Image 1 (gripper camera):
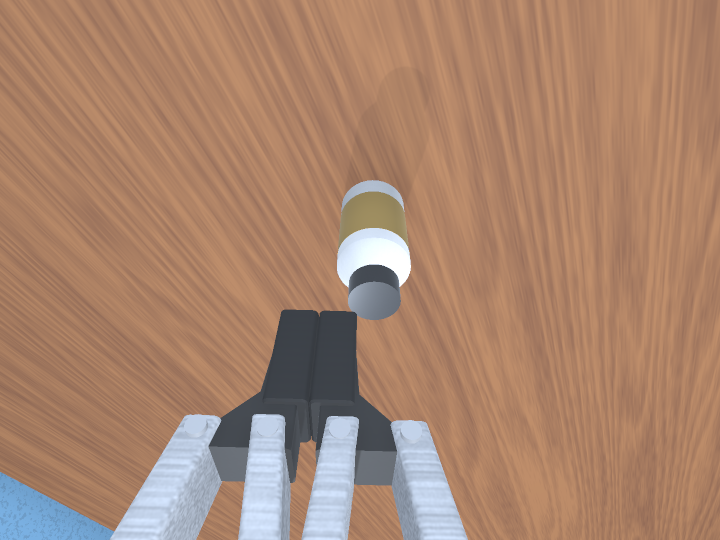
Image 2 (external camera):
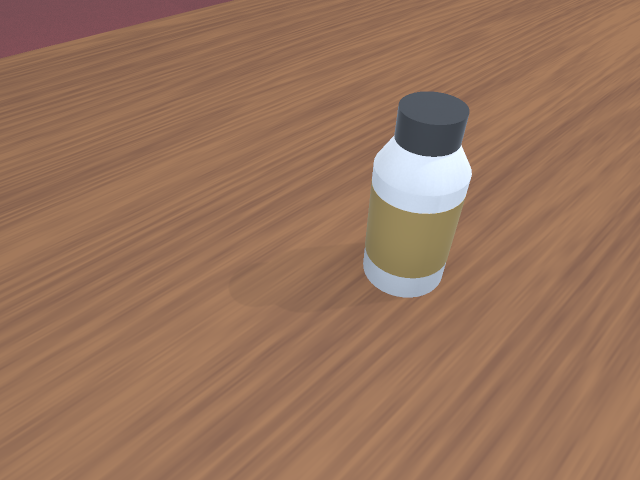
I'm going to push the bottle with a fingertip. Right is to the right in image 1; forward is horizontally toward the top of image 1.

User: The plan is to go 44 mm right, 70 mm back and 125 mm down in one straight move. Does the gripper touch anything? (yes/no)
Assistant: yes
